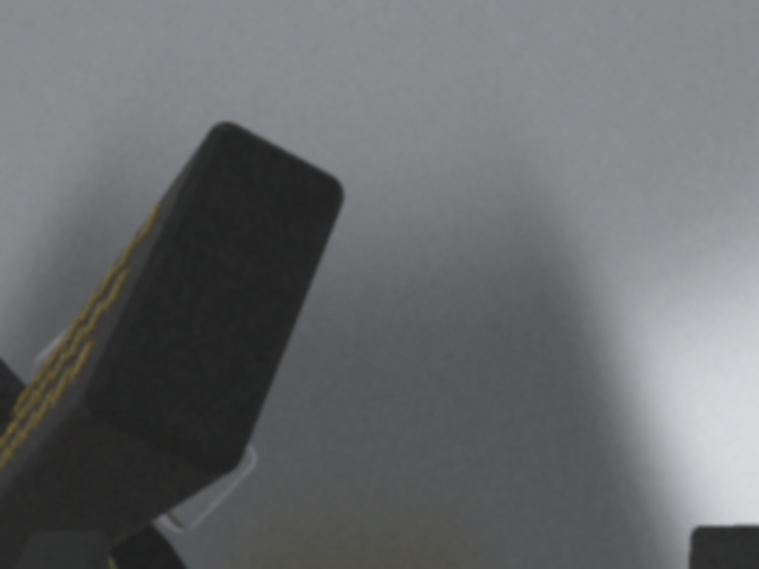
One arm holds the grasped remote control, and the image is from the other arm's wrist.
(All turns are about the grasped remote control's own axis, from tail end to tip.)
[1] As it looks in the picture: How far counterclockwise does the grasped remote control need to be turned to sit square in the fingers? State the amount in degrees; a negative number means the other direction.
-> -22
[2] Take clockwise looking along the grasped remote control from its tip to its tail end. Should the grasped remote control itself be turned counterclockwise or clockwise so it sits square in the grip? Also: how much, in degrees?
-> 22 degrees clockwise
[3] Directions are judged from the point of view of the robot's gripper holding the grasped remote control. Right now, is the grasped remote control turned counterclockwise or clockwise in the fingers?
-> clockwise
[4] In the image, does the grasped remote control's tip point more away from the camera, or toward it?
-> toward
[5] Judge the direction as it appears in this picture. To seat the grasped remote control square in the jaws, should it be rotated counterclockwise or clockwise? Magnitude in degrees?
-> 22 degrees clockwise
